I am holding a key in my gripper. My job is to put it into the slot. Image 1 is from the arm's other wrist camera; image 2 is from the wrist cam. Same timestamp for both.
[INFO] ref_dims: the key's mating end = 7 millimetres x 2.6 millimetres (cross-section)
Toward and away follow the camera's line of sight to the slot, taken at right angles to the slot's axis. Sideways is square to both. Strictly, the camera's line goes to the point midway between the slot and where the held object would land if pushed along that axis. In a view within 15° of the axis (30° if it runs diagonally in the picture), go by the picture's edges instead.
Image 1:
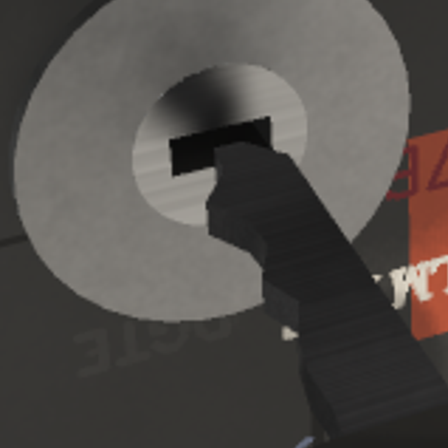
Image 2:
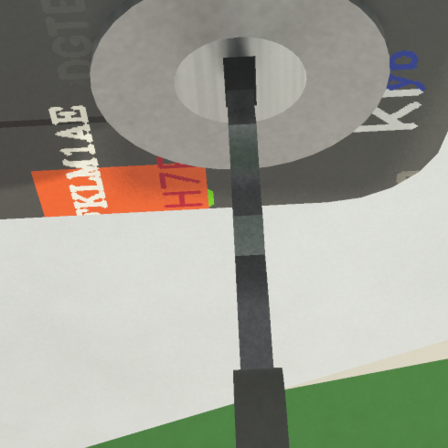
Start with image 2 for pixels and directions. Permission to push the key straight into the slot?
Yes. It's lined up and straight, so push it straight in.
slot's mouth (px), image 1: (221, 145)
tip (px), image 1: (228, 160)
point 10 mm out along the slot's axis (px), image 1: (267, 219)
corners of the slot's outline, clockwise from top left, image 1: (168, 139), (270, 115), (272, 152), (172, 176)
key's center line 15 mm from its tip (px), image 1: (301, 278)
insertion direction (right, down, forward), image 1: [-0.40, -0.38, 0.83]
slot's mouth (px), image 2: (240, 81)
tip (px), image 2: (240, 96)
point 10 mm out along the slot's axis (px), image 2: (245, 164)
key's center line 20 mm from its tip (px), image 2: (251, 276)
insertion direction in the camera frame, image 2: [-0.03, -0.78, 0.62]
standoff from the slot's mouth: 2.0 mm
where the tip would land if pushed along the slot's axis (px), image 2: (239, 81)
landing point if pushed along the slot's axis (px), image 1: (220, 147)
